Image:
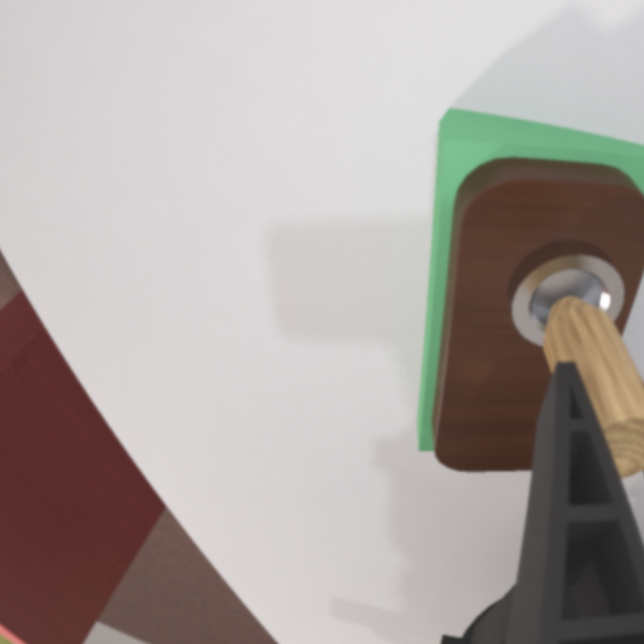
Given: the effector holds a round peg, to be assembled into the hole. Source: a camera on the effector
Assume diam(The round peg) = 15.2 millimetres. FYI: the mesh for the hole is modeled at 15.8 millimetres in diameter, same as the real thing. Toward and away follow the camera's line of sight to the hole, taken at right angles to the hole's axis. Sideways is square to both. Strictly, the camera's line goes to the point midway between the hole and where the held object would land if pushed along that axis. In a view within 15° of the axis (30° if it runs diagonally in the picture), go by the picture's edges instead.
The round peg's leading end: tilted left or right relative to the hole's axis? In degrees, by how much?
left, 2°
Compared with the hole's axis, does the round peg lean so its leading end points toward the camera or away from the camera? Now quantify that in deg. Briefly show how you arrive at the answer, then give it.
If it were straight, the round peg would be seen about 42° from end-on
It's seen about 39° from end-on
Its tail end leans 42 - 39 = 3° toward the camera, so its leading end points away from the camera
Answer: away, 3°
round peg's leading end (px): (568, 312)
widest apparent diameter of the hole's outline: 72 px
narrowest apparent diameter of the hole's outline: 55 px
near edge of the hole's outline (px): (558, 277)
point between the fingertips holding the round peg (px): (603, 392)
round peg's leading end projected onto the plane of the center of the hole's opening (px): (565, 306)
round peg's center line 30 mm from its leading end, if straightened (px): (607, 420)
